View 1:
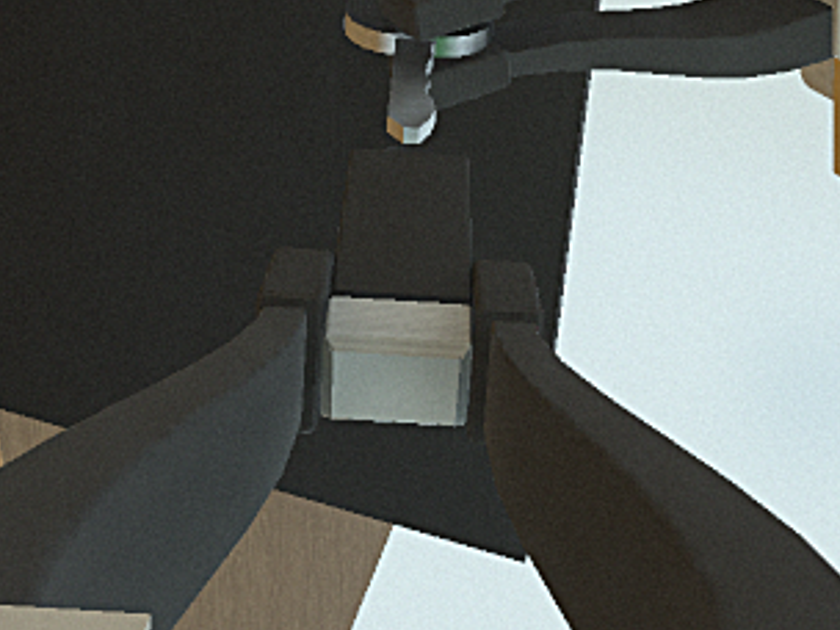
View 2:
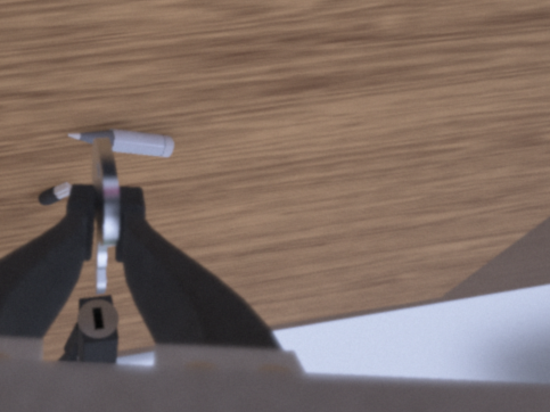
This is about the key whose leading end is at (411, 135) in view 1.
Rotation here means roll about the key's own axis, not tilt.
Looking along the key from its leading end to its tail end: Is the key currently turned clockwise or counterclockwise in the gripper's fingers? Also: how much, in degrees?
Clockwise, 10 deg

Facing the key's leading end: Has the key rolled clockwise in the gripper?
Yes

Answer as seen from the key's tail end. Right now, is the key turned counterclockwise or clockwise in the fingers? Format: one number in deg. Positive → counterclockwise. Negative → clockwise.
10
